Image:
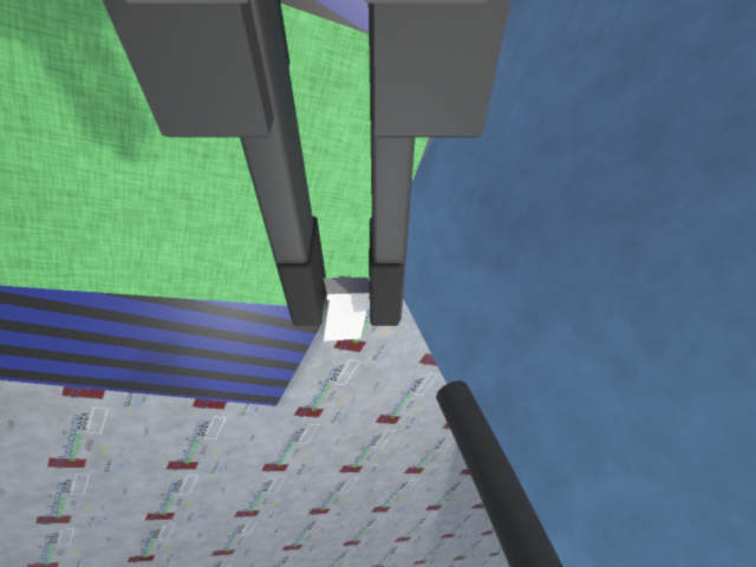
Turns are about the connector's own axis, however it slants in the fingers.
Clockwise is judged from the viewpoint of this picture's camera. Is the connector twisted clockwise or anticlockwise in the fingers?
Anticlockwise
